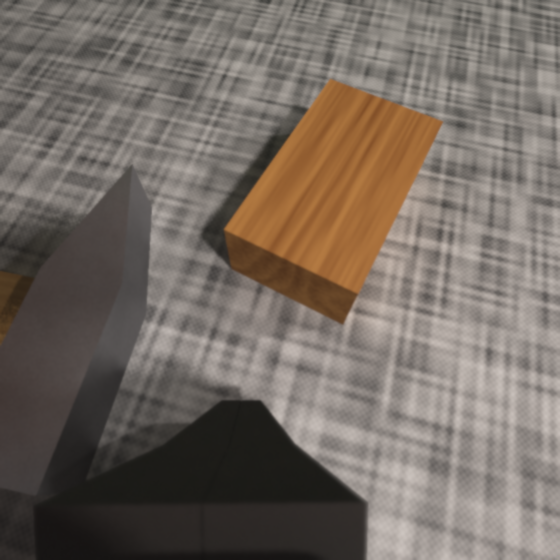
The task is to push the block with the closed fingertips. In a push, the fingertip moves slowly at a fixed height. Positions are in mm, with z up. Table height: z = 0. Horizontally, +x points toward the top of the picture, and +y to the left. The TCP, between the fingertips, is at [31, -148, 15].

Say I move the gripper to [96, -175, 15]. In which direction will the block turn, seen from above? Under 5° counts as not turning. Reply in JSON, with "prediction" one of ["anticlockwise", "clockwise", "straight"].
{"prediction": "straight"}
